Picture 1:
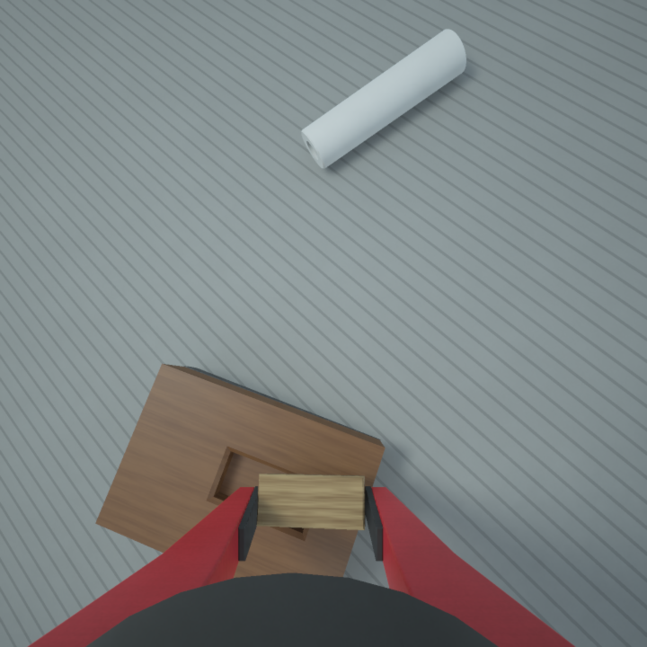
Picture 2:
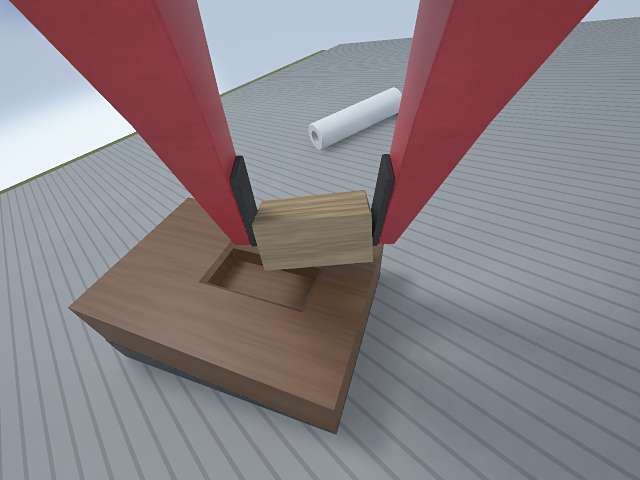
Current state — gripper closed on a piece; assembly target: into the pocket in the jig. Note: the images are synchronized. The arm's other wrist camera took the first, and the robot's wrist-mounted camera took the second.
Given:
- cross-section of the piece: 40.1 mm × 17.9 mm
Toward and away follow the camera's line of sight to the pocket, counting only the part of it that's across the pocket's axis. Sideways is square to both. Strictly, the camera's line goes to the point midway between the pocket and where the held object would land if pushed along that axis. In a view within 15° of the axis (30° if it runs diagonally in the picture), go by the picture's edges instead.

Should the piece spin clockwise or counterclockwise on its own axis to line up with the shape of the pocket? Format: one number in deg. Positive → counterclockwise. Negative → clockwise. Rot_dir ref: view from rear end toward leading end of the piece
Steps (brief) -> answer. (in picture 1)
Across its leading end, its midline runs from (316, 519) to (317, 476)
Matched to the pocket, that would run from (309, 517) to (324, 477)
So it's rolled about 20° counterclockwise
=> -20

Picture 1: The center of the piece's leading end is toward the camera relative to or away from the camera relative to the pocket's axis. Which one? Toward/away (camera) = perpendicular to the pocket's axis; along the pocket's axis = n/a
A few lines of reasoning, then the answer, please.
Picture 1: leading end at (317, 497), pocket at (265, 492)
Picture 2: leading end at (318, 253), pocket at (262, 272)
Let g be the gap along the axis, d the offset away from picture 1's camera, and s the offset to the right in picture 1
s ≈ 21.0 mm
In picture 1 it looks -11.6 mm out along the axis: 0.3 g + 0.94 d - 0.17 s = -11.6
In picture 2 it looks 0.6 mm out along the axis: 0.67 g - 0.5 d - 0.55 s = 0.6
Solving: g = 9.5 mm, d = -11.6 mm
=> Toward

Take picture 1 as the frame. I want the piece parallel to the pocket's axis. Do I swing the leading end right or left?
Left

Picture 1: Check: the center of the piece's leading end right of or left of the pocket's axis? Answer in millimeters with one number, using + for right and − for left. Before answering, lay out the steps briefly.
Leading end at (317, 497), pocket at (265, 492)
Gap along the axis ≈ 9.6 mm
Pushed straight in, it lands at (318, 491)
Its miss has a component of 47.5 px right
Scale that way ≈ 2.26 px/mm
Offset = 47.5 / 2.26 = 21.0 mm
=> +21.0

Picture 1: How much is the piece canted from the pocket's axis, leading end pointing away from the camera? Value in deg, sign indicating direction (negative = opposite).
+8
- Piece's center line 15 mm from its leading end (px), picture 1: (312, 500)
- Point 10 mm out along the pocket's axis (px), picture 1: (260, 498)
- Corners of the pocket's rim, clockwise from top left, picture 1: (229, 451), (318, 487), (302, 535), (211, 497)
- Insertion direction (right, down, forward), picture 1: [0.05, 0.16, 0.99]
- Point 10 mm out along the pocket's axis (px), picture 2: (257, 256)
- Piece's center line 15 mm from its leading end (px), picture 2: (313, 220)
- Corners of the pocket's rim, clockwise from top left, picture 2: (232, 245), (320, 265), (300, 307), (205, 279)
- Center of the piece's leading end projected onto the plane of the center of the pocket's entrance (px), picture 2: (319, 269)
